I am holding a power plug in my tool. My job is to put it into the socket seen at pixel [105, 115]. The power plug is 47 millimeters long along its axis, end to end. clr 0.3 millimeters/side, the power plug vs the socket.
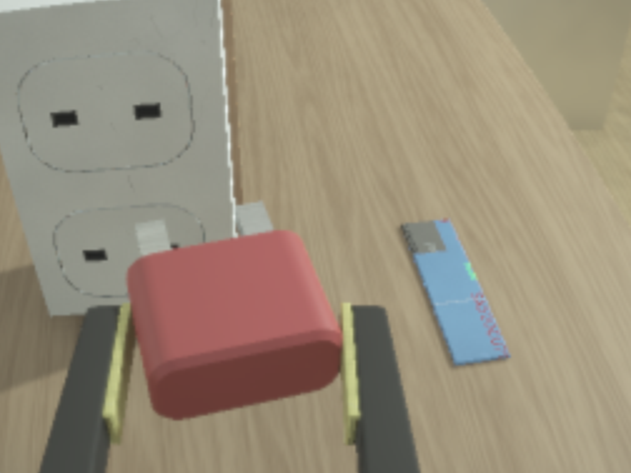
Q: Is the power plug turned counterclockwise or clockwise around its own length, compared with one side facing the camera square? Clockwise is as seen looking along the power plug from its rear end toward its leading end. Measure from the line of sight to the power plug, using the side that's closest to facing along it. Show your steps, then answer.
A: Across its leading end, its midline runs from (135, 230) to (261, 206)
Square to the camera, that would run from (137, 237) to (260, 199)
So it's rolled about 9° clockwise
Final answer: clockwise
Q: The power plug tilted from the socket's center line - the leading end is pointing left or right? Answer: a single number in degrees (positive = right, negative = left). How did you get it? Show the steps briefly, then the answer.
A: Leading end at (199, 218)
30 mm back along its center line: (229, 315)
If it were straight, that would be at (198, 319)
The difference has a component of 30.1 px right
At about 5.15 px/mm, that's 30.1 / 5.15 = 5.8 mm
Its rear end leans asin(5.8 / 30) = 11° that way, so its leading end points left
Final answer: -11
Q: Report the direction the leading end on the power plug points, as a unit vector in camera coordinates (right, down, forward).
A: [-0.26, -0.73, 0.63]
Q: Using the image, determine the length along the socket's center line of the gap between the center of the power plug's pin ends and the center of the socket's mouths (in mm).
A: 43.0 mm
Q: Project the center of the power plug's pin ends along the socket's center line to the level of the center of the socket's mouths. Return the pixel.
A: (200, 111)
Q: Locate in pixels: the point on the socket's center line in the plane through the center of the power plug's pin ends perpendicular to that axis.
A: (87, 222)
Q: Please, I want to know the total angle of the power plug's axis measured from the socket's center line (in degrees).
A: 11°
